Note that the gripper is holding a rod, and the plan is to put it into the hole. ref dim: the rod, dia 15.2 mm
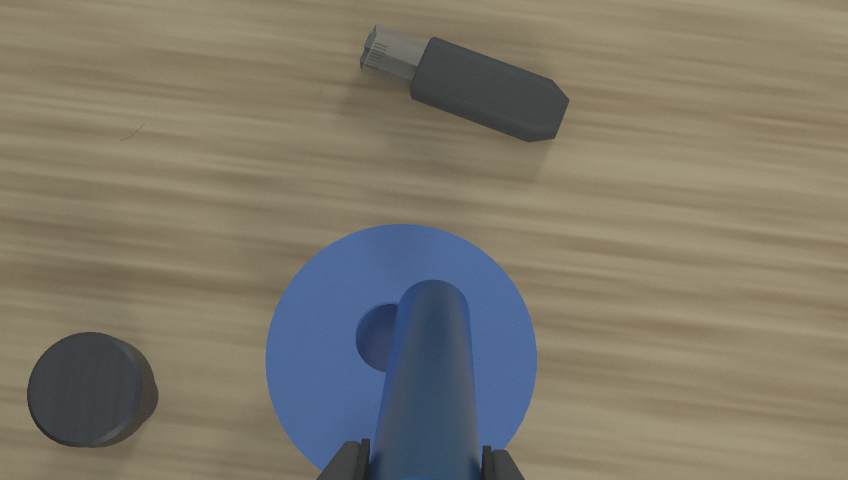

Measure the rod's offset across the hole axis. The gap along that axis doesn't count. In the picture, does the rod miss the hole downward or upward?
It misses upward in the picture.
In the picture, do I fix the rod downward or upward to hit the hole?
Fix it downward in the picture.
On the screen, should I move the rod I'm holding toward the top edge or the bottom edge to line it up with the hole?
bottom
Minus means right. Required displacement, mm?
9.1 mm
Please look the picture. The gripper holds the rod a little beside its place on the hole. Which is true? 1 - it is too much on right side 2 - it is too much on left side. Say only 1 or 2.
1
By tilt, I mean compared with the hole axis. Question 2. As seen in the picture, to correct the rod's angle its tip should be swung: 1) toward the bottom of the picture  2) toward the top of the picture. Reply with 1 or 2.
1
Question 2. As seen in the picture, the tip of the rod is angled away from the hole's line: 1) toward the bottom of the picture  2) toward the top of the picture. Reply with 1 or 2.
2
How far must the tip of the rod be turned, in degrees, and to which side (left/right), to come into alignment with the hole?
2.6 degrees, left
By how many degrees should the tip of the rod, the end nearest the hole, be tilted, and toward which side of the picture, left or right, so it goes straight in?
2.6° to the left
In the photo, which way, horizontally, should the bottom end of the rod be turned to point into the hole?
Left
